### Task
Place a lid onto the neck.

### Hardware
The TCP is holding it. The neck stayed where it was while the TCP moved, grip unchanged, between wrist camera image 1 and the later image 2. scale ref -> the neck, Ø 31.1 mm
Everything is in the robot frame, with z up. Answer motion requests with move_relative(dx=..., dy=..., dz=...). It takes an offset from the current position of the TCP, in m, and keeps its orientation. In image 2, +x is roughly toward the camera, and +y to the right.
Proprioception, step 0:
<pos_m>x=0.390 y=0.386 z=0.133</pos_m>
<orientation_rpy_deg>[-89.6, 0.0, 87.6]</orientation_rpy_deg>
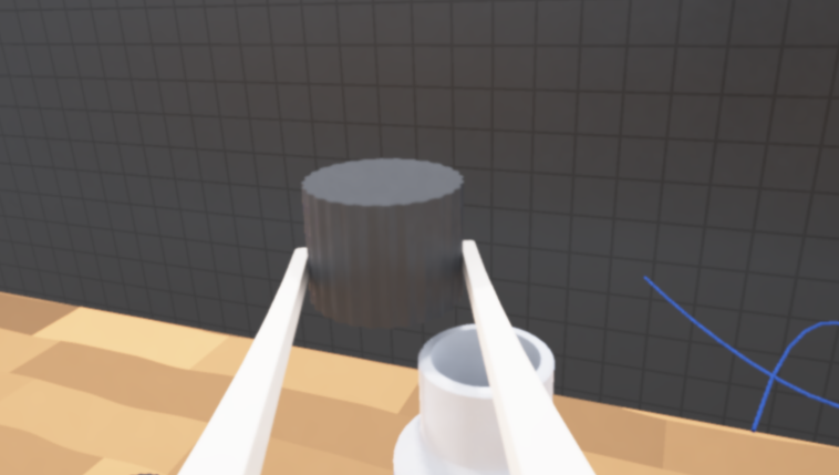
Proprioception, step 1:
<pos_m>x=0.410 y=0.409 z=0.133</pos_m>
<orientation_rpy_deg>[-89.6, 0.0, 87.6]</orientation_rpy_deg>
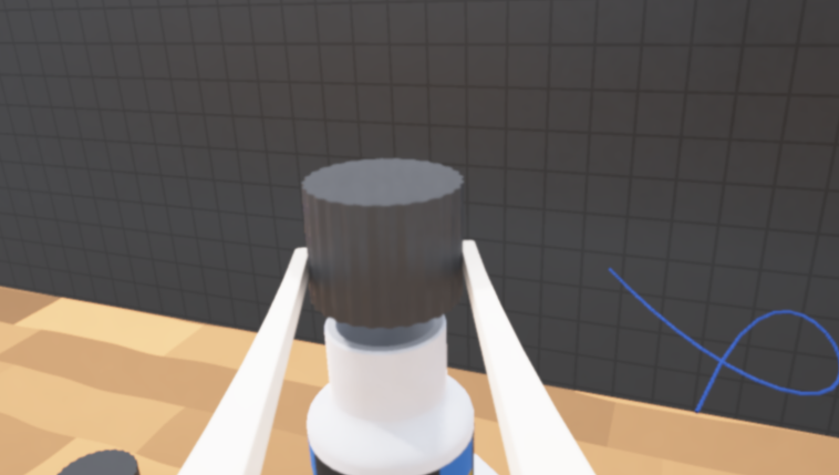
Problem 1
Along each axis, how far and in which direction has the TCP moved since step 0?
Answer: x=0.020 y=0.023 z=0.000

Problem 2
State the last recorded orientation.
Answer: [-89.6, 0.0, 87.6]
